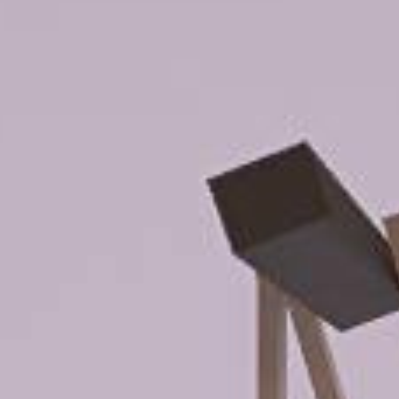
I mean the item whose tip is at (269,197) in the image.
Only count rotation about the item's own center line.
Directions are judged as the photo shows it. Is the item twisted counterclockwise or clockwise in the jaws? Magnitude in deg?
counterclockwise, 2 degrees
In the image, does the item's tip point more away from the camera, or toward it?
toward
